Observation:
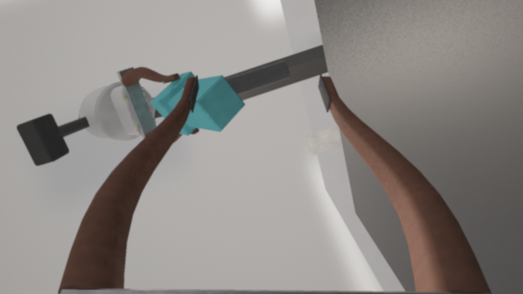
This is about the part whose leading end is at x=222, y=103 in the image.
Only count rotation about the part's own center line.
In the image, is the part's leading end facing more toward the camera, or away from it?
Toward
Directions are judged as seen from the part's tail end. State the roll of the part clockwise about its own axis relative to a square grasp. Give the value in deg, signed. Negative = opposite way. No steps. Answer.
+21
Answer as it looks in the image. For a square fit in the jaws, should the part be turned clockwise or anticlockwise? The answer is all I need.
Clockwise
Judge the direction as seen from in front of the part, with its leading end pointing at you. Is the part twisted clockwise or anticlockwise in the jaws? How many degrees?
Anticlockwise, 21°
